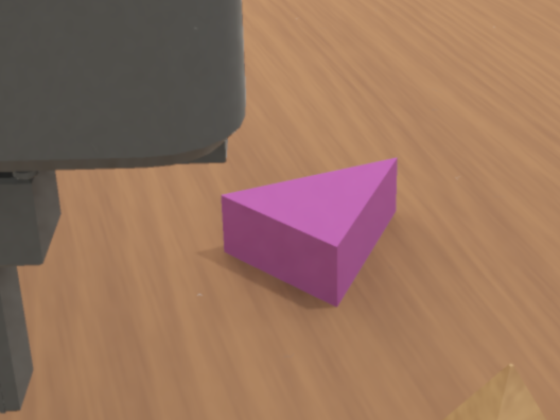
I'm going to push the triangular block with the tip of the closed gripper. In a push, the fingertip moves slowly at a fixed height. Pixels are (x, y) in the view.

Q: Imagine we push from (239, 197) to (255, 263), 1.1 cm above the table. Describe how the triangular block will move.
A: It slides, and turns counterclockwise by about 50° (seen from above).
